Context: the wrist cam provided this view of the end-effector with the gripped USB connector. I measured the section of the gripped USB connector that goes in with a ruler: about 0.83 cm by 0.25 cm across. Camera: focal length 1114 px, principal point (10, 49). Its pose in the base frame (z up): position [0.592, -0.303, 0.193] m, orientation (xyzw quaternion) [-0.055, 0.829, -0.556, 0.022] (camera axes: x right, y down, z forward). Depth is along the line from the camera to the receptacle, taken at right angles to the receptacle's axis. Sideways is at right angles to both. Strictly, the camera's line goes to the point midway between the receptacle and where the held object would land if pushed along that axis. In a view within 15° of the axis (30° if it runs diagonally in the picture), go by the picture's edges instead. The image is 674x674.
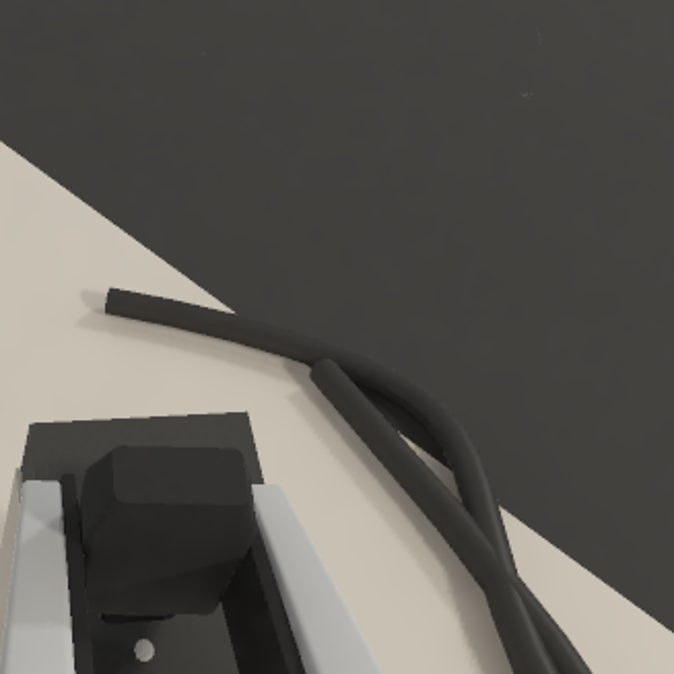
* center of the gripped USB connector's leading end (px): (134, 602)
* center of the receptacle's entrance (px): (137, 606)
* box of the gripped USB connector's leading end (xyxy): [95, 589, 173, 616]
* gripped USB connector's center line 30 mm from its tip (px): (171, 497)
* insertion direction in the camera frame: [-0.07, 0.66, 0.75]
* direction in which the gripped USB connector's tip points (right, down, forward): [-0.02, 0.67, 0.74]
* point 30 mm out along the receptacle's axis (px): (190, 506)
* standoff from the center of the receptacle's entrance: 1.9 mm
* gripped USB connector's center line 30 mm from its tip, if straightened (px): (187, 500)
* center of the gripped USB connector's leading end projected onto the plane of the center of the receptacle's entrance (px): (131, 608)

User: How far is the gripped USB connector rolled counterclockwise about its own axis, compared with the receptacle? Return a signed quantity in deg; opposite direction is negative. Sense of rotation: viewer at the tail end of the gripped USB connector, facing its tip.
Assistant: -6

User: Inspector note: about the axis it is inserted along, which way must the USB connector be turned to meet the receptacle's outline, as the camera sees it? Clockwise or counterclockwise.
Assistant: counterclockwise

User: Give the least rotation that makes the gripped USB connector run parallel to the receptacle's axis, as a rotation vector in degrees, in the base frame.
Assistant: [0, -2, 1]

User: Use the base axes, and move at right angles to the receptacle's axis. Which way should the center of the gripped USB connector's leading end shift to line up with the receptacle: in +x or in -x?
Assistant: -x

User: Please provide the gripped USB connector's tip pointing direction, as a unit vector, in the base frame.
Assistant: [0.05, -0.43, -0.90]

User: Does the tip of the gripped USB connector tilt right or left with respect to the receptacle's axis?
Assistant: right

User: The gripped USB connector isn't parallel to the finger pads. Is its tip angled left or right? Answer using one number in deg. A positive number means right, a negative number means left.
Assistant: 0
